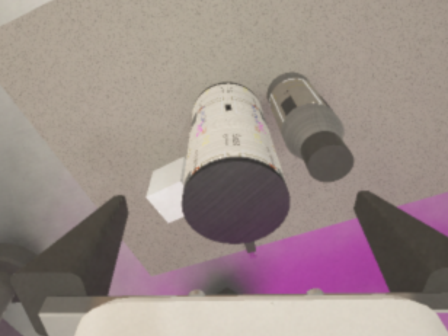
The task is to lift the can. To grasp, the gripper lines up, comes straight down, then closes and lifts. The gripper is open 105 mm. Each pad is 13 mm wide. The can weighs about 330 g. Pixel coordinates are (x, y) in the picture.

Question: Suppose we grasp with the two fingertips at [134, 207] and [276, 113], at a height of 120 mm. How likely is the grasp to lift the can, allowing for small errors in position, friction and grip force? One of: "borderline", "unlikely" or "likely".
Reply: unlikely
